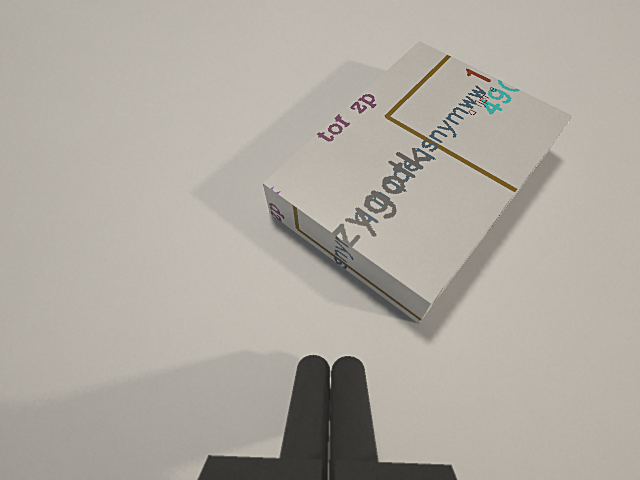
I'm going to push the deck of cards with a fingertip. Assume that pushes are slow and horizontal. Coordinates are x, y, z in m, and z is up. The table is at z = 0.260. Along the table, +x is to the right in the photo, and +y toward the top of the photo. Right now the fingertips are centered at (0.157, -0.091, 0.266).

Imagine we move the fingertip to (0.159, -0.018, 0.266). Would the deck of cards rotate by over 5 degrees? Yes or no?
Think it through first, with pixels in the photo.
The push goes from (330, 384) to (334, 170).
In the photo, it goes mostly up.
The center of mass is at (419, 165). Projected to the push's height, it's at (417, 169).
The push's line passes left of the center of mass.
Pushing up, left of the center of mass, turns it clockwise.
Answer: Yes

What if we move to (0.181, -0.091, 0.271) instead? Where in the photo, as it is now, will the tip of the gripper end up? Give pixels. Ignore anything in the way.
(425, 380)

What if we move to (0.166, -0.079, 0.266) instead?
(363, 342)
